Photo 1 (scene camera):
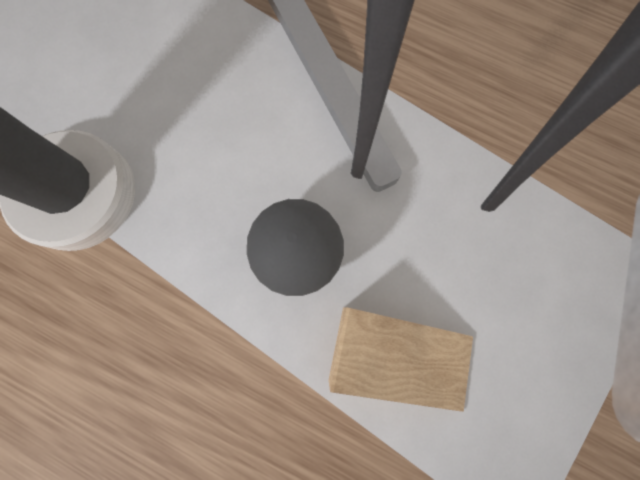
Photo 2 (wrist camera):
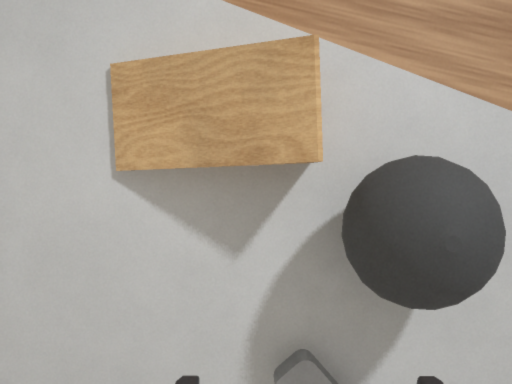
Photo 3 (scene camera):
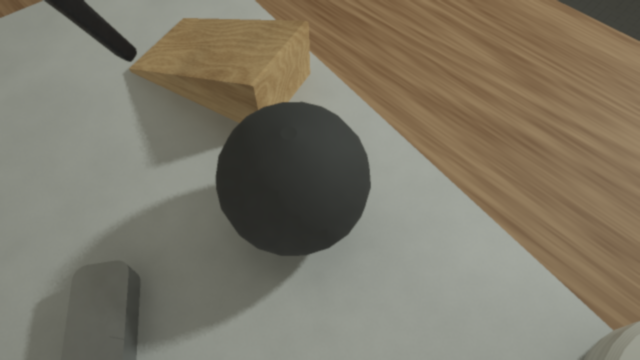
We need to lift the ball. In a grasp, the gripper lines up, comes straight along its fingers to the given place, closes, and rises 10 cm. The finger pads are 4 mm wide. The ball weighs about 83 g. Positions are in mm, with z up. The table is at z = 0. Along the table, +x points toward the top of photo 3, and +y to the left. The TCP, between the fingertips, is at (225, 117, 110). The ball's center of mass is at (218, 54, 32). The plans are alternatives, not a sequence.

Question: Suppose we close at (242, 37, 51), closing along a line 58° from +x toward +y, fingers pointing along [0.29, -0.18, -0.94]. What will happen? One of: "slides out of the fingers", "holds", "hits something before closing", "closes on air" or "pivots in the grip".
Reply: closes on air

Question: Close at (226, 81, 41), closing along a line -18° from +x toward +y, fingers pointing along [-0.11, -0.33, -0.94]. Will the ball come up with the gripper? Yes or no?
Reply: No
